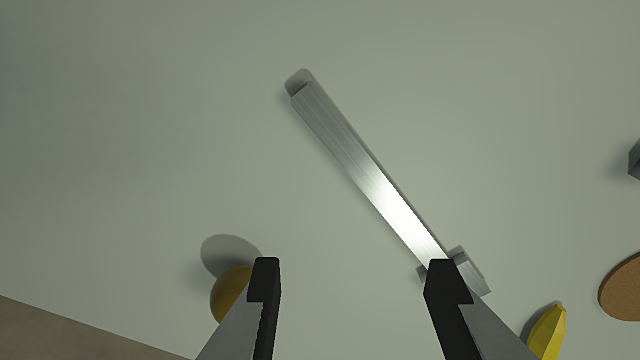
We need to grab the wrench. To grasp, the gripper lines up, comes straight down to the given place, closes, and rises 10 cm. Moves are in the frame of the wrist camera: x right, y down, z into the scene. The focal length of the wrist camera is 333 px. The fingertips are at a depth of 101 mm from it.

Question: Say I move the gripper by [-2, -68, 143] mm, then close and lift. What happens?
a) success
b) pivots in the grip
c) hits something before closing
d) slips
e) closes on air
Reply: b

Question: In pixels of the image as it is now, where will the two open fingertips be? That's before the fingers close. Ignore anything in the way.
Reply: [300, 127] and [360, 127]

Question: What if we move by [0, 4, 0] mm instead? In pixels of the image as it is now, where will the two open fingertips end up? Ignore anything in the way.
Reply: [280, 289] and [425, 290]

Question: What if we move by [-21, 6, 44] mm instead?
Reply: [243, 259] and [344, 260]

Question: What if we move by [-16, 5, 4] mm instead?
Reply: [232, 288] and [371, 289]

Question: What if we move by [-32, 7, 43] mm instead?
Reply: [217, 262] and [319, 263]

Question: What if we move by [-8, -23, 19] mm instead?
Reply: [263, 196] and [386, 197]

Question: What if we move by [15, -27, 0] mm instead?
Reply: [329, 187] and [475, 189]

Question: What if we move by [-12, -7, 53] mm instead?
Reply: [267, 227] and [362, 228]
